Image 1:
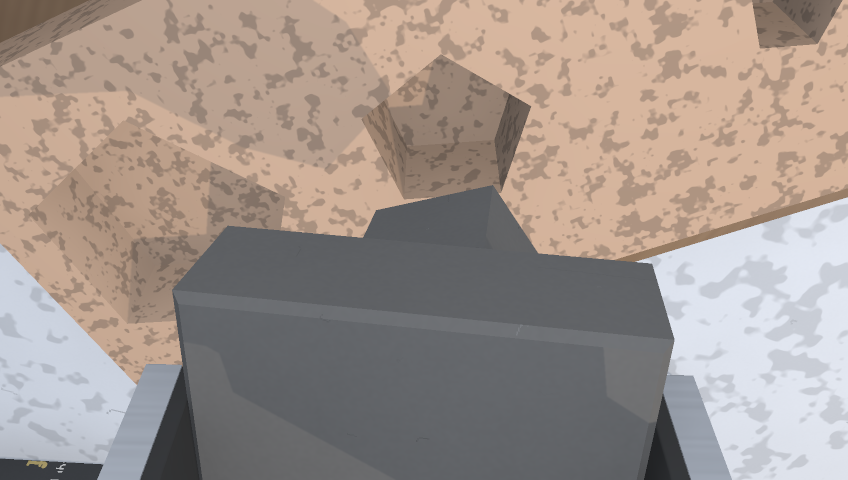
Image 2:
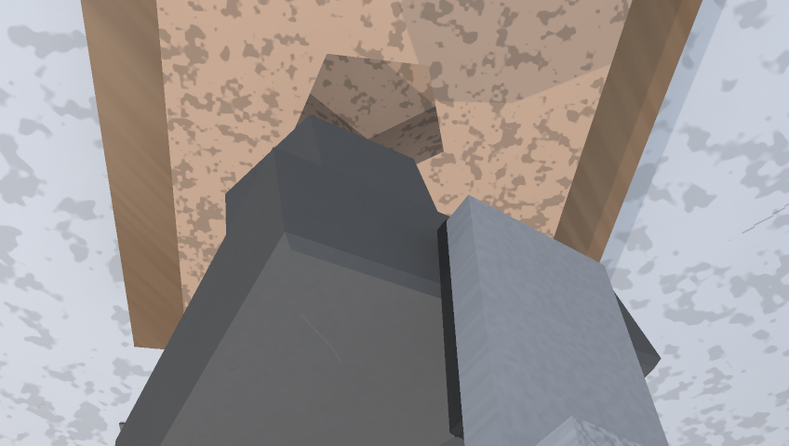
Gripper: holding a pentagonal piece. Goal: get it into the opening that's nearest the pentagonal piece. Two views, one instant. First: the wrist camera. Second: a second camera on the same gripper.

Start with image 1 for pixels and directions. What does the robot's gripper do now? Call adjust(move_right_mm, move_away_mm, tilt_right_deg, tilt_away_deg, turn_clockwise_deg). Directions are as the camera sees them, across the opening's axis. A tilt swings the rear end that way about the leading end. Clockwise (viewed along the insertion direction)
adjust(-0.6, -7.5, 7, 11, -24)
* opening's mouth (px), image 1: [447, 137]
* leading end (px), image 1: [455, 270]
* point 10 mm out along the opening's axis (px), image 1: [448, 161]
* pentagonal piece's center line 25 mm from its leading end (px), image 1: [439, 349]
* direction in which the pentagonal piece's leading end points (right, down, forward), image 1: [0.13, -0.44, 0.89]
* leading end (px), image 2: [325, 201]
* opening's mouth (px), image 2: [370, 121]
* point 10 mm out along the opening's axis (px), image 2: [369, 143]
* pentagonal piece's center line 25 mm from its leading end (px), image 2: [345, 289]
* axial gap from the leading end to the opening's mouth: 35.8 mm
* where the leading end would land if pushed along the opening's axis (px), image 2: [339, 110]
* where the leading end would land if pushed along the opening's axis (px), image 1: [451, 167]
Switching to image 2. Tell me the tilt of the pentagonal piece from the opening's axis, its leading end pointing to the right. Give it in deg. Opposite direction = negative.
-12
